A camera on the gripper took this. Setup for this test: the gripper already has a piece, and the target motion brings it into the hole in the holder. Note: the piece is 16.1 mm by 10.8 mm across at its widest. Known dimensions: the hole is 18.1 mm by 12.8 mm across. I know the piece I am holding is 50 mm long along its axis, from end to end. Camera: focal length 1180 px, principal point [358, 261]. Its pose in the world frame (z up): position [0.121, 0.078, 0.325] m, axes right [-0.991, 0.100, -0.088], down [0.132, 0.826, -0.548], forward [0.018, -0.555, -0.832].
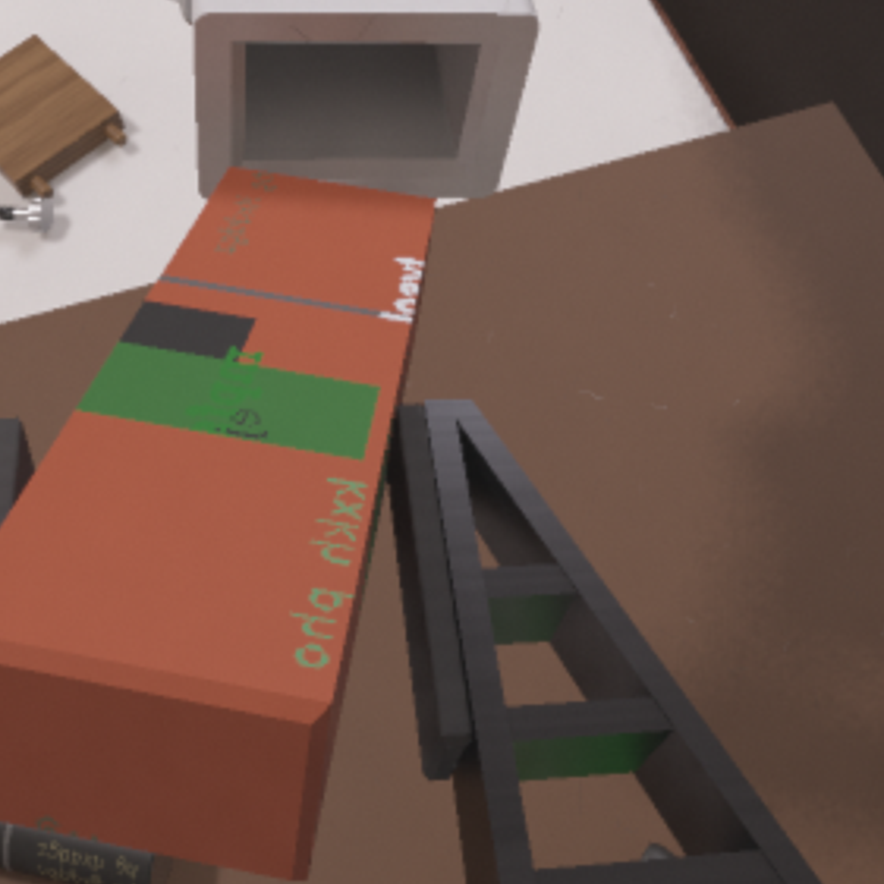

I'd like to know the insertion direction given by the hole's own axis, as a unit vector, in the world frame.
[0.00, -1.00, -0.08]
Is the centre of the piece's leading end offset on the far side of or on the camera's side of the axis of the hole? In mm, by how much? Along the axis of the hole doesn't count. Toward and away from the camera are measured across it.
Far side, 5 mm
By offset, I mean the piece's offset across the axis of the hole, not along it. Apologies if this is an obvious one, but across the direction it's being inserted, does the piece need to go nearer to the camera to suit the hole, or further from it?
nearer
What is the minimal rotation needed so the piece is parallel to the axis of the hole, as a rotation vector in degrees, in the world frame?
[-26, -1, 11]
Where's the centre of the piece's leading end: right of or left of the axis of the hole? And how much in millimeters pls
Left, 4 mm
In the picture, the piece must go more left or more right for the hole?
More right
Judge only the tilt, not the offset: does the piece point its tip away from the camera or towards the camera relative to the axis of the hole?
Away
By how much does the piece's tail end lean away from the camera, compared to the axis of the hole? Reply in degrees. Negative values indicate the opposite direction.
-26
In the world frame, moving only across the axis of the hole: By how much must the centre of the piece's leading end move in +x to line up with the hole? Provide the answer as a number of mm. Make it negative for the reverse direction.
-4
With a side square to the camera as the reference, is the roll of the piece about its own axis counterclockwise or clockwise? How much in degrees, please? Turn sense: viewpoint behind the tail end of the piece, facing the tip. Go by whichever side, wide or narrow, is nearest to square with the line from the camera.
Counterclockwise, 13 degrees
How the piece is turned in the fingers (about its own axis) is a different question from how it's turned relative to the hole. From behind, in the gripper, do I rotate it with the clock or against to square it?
against
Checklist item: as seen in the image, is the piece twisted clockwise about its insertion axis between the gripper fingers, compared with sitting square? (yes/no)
Yes
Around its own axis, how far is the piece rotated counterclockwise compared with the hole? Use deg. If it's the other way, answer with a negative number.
-1
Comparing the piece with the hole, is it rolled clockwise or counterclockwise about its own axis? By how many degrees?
Clockwise, 1 degree
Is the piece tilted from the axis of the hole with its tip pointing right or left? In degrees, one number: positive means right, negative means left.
+11
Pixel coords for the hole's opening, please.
[359, 114]
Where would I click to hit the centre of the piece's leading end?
[327, 241]
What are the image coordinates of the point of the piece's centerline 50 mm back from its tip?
[127, 763]
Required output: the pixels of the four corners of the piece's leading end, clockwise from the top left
[239, 171], [428, 201], [412, 309], [232, 279]
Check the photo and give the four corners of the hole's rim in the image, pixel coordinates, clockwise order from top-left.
[246, 53], [483, 53], [458, 168], [244, 170]
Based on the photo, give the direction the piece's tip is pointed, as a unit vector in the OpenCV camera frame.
[0.14, -0.45, 0.88]
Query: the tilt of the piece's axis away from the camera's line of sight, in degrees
28 degrees
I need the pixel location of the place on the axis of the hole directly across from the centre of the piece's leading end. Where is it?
[369, 191]
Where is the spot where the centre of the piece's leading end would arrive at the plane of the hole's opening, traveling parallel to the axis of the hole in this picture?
[319, 165]
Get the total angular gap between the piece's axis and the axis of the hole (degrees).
28 degrees
